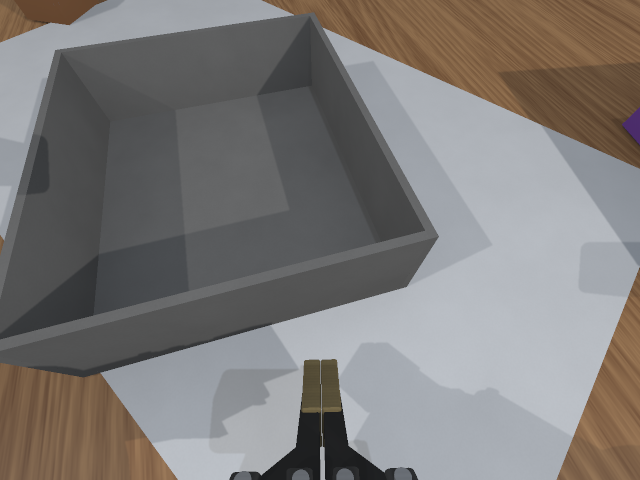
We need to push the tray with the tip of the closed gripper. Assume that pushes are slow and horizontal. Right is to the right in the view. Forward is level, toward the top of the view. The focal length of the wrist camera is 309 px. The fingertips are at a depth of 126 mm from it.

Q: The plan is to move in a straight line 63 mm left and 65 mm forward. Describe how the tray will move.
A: It slides, and turns clockwise by about 15° (seen from above).

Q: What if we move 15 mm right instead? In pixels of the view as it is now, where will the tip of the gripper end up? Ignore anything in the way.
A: (356, 377)

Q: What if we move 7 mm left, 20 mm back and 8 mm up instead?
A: (301, 435)

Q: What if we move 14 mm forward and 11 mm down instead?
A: (320, 346)

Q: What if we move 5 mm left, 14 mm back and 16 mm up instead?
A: (307, 415)
